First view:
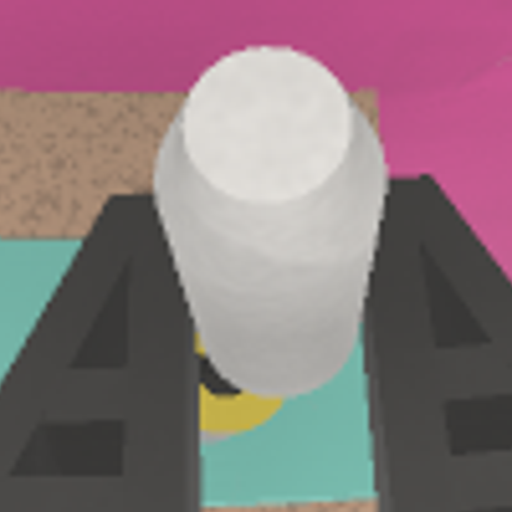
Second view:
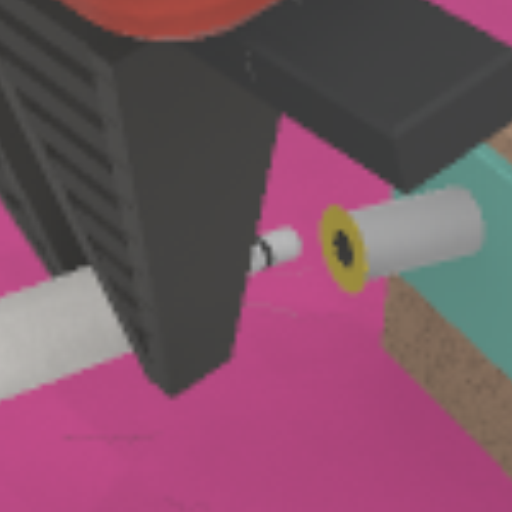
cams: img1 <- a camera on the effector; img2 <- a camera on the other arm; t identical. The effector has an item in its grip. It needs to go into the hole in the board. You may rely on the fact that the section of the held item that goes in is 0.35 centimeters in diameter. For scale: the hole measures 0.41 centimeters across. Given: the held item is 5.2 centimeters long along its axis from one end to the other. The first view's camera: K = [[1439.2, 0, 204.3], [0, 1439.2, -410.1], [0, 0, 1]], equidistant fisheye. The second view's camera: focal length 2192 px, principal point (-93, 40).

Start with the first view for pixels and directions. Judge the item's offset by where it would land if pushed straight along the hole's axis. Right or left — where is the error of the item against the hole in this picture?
Right
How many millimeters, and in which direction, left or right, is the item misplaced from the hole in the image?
3 mm, right
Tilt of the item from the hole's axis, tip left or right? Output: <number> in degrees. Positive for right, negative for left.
8
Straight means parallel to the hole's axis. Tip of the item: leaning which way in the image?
Right
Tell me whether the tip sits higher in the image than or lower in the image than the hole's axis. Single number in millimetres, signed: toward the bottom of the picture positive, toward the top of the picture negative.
0
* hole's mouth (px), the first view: (225, 370)
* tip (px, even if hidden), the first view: (280, 360)
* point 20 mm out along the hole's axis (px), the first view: (259, 317)
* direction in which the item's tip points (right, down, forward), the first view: [0.06, 0.65, 0.76]
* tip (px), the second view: (294, 240)
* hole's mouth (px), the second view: (343, 249)
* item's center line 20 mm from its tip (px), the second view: (140, 297)
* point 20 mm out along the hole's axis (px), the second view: (176, 290)
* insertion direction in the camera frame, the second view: [0.94, -0.19, 0.30]
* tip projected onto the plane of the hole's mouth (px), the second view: (327, 232)
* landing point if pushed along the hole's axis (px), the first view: (273, 369)
